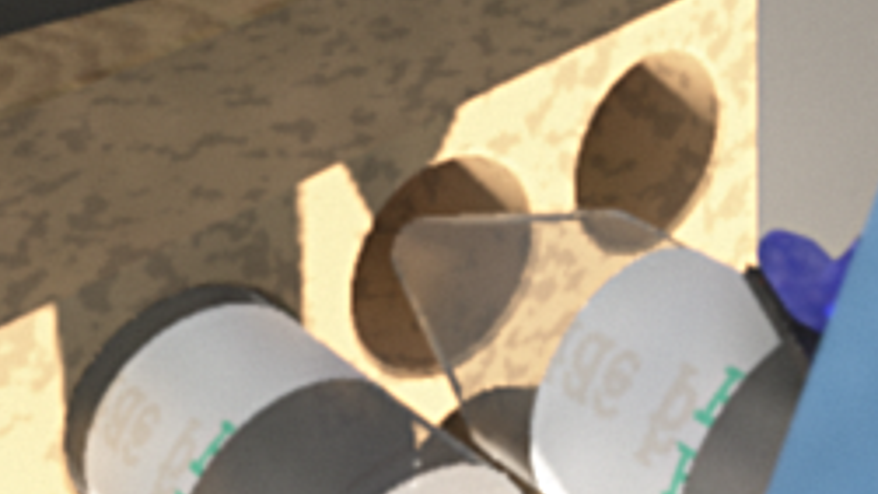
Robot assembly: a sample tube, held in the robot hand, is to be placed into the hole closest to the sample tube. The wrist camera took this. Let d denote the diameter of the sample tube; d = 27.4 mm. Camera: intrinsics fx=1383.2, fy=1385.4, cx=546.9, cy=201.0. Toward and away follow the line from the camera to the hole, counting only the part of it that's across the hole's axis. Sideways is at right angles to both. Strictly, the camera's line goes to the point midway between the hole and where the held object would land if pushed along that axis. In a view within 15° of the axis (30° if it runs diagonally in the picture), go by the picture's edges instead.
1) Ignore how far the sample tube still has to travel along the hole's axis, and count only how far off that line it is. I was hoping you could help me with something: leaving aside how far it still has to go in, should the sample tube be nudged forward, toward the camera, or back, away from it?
back
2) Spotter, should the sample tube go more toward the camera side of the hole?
No
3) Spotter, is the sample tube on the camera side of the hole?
Yes
